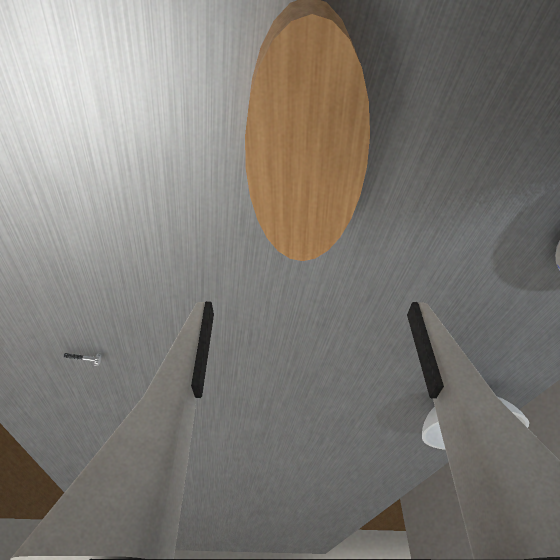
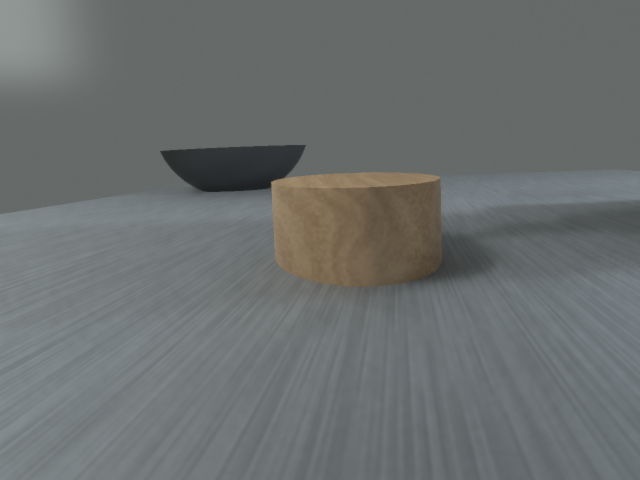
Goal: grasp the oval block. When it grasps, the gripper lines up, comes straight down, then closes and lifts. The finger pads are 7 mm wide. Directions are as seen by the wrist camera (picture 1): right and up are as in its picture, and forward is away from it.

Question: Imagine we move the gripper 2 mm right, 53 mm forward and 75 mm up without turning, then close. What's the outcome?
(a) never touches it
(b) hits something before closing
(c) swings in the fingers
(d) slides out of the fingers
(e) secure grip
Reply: e

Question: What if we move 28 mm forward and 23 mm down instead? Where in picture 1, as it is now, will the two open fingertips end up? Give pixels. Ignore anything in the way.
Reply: (225, 363) and (385, 363)

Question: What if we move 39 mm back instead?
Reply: (181, 320) and (468, 320)

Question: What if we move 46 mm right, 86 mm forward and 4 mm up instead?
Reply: (327, 288) and (442, 288)

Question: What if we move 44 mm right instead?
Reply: (355, 307) and (551, 307)

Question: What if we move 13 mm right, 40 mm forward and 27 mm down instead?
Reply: (261, 366) and (409, 366)

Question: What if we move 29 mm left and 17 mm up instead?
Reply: (120, 252) and (316, 253)

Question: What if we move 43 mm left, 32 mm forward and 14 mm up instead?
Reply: (116, 264) and (272, 265)

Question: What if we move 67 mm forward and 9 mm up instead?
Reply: (236, 278) and (363, 279)
